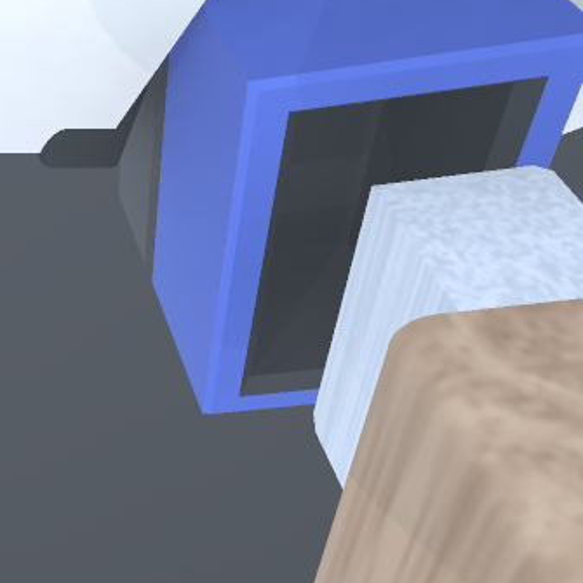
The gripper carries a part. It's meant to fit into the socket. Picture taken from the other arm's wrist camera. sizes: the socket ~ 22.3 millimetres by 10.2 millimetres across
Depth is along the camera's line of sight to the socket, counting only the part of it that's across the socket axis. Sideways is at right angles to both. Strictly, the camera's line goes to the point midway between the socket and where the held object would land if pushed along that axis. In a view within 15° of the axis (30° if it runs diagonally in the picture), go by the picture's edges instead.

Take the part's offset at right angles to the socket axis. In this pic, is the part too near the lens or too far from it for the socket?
Too near
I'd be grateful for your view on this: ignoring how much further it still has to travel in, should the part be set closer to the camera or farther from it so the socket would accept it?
farther
